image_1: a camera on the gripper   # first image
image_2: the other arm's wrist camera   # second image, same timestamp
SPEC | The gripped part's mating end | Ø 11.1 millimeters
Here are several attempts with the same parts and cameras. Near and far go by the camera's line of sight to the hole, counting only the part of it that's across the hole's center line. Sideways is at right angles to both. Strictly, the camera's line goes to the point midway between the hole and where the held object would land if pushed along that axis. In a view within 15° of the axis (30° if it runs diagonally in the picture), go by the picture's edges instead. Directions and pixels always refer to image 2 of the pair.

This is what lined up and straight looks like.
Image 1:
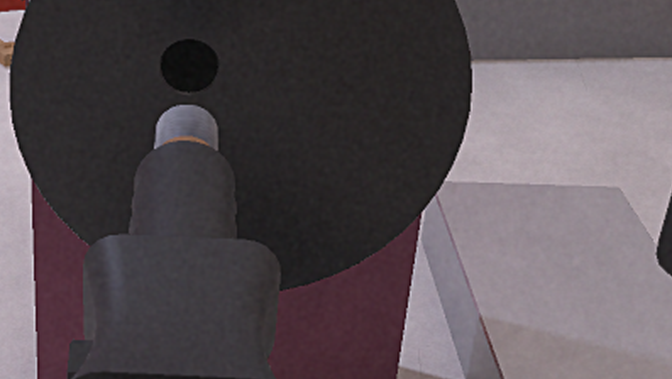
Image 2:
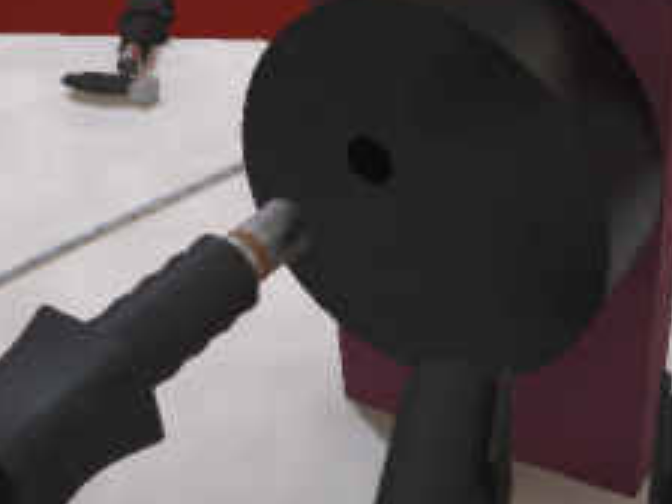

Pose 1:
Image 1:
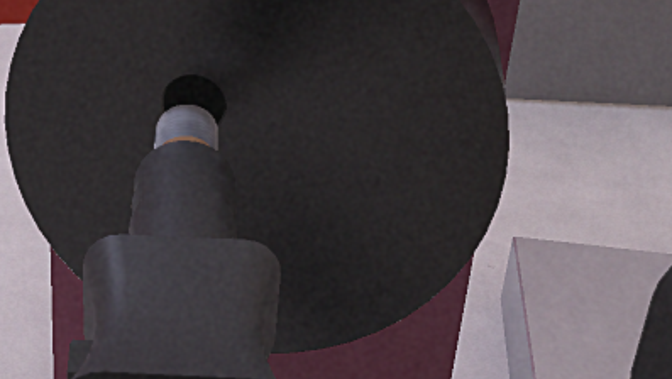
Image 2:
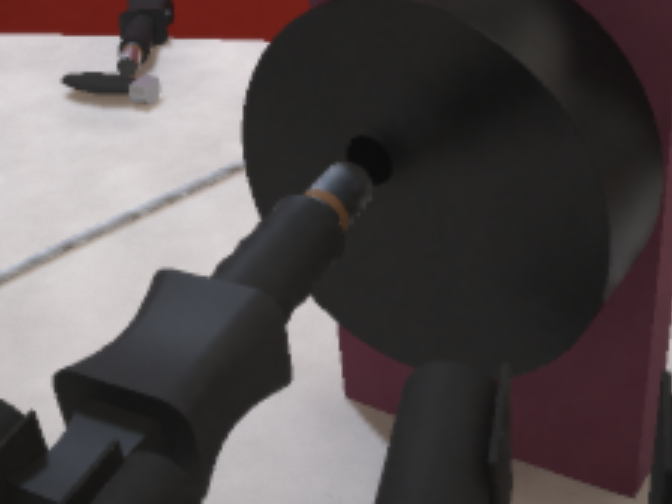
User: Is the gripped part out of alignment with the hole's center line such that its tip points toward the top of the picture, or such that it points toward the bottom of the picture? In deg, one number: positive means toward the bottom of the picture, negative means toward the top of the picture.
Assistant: -6.2
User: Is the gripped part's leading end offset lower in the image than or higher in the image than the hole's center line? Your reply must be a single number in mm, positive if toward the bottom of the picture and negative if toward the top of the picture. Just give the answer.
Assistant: +1.4
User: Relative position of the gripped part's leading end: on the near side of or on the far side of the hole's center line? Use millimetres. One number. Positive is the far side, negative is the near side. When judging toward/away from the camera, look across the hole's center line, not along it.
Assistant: +1.1

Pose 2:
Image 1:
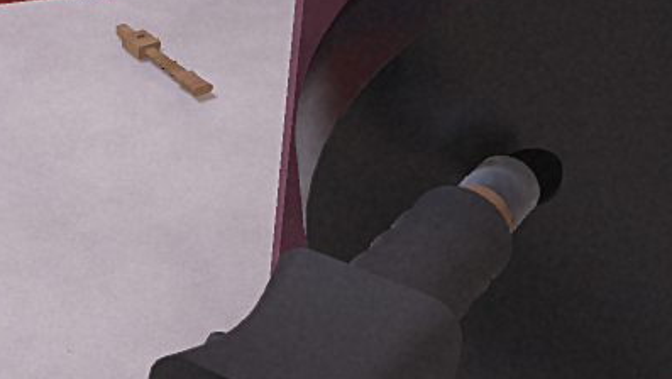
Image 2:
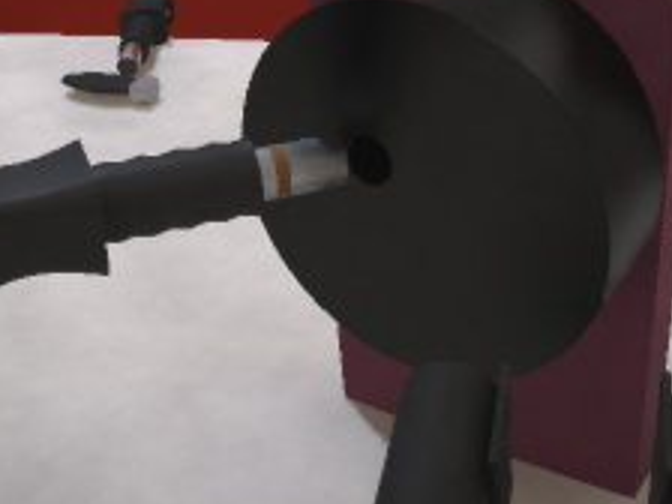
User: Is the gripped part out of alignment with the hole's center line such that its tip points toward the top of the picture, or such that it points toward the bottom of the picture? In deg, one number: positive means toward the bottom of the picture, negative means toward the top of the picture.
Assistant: +24.9
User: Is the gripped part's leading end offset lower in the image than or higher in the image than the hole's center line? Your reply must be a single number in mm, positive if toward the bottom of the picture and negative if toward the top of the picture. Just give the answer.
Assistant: -4.0
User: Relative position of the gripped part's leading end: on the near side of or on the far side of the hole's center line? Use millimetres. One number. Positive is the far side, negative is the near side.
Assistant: +2.7

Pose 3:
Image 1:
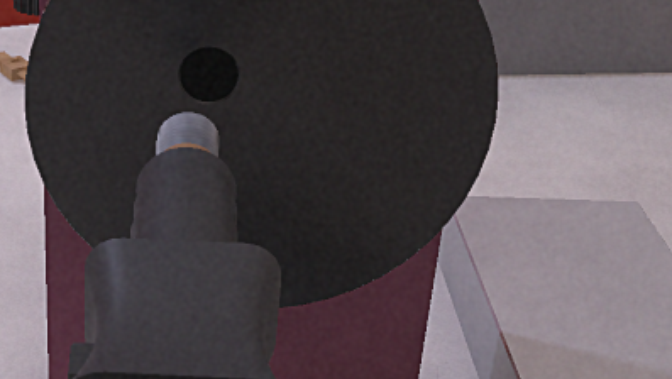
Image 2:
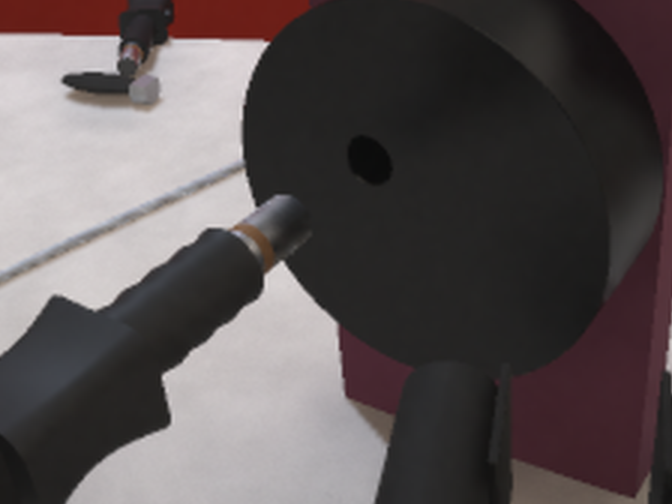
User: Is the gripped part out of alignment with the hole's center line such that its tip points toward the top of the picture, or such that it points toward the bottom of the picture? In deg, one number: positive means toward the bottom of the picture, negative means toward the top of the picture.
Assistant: +0.1
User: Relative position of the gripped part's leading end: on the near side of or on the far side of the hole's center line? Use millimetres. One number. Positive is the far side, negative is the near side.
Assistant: +4.4

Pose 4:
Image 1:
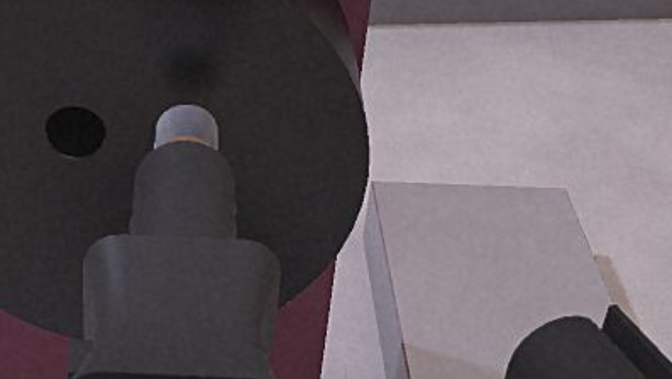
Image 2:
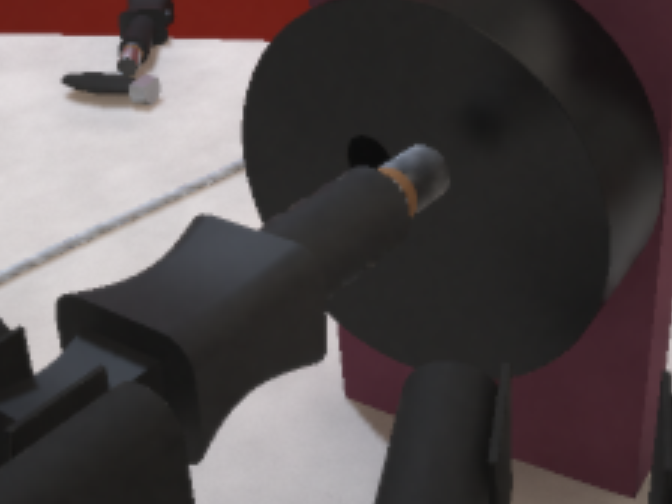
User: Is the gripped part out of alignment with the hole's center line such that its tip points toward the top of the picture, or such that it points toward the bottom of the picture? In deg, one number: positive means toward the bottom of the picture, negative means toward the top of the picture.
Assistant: +3.6
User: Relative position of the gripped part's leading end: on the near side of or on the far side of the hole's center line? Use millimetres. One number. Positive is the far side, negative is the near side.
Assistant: -21.2

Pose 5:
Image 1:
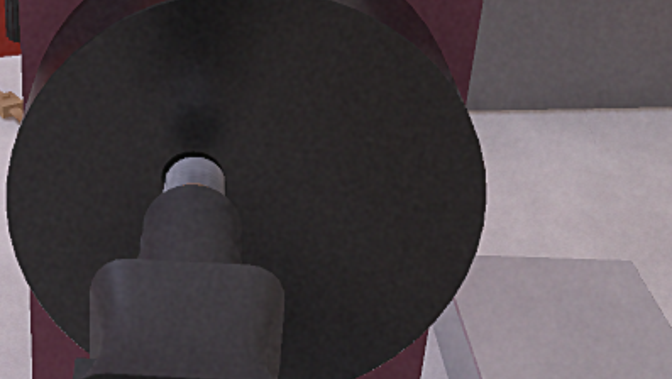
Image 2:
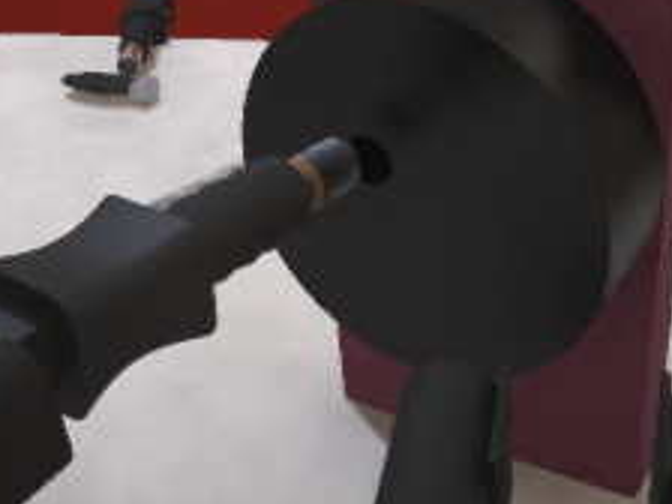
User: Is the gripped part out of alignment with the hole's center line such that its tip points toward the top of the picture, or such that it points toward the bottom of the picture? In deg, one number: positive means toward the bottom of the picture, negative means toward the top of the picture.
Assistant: +5.4
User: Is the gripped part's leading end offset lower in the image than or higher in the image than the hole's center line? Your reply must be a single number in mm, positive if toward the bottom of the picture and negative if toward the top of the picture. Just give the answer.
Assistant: -3.3
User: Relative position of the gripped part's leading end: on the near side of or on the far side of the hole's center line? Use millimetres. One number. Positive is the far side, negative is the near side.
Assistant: -3.6
